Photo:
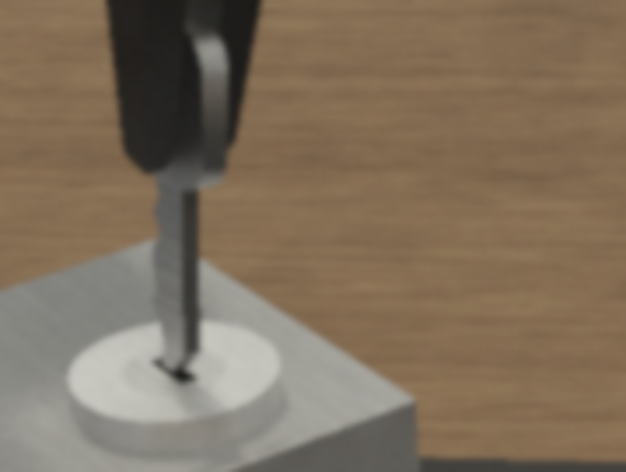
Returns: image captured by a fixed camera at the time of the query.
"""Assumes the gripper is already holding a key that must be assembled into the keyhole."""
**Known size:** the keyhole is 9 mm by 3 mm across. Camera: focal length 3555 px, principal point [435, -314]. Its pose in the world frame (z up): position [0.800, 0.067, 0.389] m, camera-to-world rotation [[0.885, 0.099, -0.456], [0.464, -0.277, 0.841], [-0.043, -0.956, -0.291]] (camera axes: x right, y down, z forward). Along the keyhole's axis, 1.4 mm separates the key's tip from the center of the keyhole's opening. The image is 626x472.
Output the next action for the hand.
Swing the key's back end 3 degrees left and 6 degrees to the near side, pivoting on its leading end. Shift the key 1.4 mm to the far side. Then slide it straight in.
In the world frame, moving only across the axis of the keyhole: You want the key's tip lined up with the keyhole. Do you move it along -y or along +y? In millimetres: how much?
1.0 mm +y
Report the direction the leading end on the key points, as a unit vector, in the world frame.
[0.01, -0.12, -0.99]
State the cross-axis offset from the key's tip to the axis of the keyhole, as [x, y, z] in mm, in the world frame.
[-1.1, 1.0, 0.0]
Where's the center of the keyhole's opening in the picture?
[174, 370]
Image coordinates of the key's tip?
[176, 365]
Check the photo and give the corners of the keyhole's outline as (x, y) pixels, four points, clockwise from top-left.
[148, 361], [166, 355], [200, 378], [181, 385]
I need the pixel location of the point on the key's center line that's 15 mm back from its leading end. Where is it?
[174, 262]
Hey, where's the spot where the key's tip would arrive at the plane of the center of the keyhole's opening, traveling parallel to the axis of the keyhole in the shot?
[176, 374]
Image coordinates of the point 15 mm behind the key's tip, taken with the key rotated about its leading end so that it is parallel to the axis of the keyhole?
[169, 267]
